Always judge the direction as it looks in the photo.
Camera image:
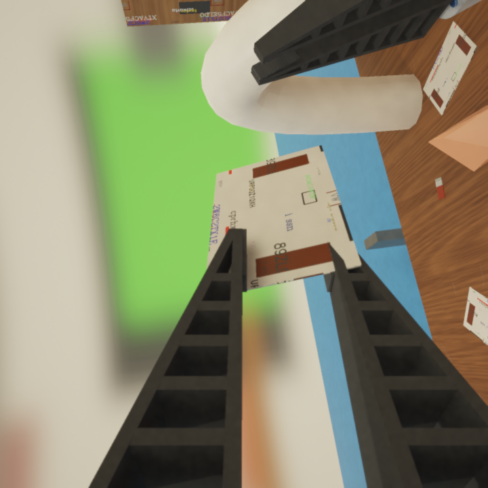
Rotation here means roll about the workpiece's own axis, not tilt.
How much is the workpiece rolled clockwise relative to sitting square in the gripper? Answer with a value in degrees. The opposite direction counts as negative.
-17.1
